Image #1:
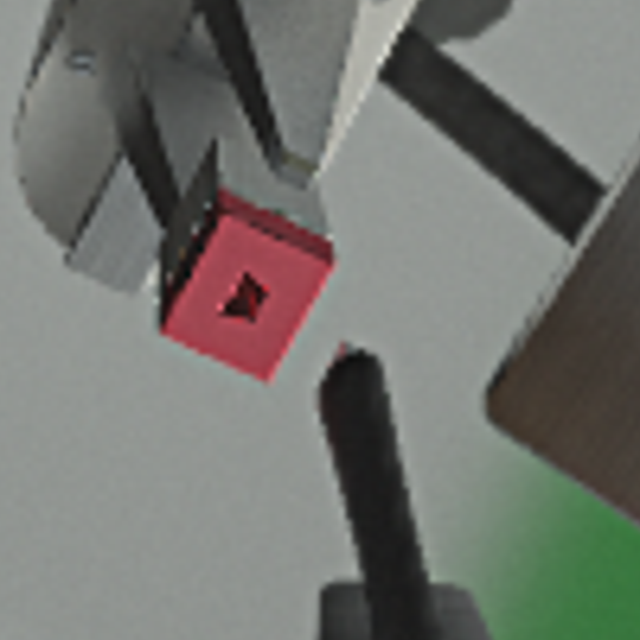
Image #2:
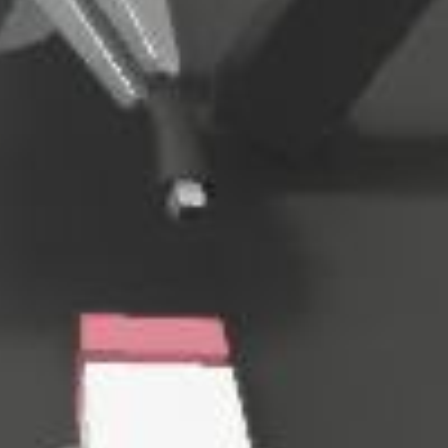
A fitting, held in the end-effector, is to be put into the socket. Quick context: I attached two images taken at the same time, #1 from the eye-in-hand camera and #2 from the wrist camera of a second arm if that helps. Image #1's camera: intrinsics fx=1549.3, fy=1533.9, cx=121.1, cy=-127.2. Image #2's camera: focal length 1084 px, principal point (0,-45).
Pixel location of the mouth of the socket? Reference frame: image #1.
(246,299)
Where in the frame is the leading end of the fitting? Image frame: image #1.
(344,362)
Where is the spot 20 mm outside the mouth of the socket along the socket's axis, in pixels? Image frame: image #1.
(257,399)
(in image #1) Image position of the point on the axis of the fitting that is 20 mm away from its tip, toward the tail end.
(374,491)
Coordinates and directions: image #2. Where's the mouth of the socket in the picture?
(146,360)
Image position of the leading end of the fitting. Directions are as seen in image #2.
(191,211)
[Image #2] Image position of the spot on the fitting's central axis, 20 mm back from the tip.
(173,130)
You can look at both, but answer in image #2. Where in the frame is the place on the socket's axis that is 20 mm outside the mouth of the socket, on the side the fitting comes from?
(131,249)
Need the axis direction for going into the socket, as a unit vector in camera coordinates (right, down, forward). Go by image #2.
[-0.02, 0.40, -0.92]
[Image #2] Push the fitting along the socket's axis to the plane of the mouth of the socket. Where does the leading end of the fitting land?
(218,332)
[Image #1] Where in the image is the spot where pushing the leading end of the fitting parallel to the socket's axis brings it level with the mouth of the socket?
(319,254)
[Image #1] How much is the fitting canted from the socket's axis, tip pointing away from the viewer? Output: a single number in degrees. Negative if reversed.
0
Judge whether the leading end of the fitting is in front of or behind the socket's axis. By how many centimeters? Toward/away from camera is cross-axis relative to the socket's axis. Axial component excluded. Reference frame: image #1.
0.4 cm in front
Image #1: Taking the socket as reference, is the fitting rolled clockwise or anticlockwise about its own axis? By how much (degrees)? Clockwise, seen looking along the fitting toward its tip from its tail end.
Hard to tell from this view: somewhere between 21° clockwise and 7° anticlockwise. A closer look or another angle would help.
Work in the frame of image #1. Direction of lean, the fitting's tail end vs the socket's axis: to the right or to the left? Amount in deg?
0°
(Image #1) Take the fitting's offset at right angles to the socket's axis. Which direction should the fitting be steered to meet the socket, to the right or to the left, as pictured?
It should be steered to the left.
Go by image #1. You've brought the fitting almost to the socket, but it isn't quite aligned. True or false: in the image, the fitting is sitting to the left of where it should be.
False
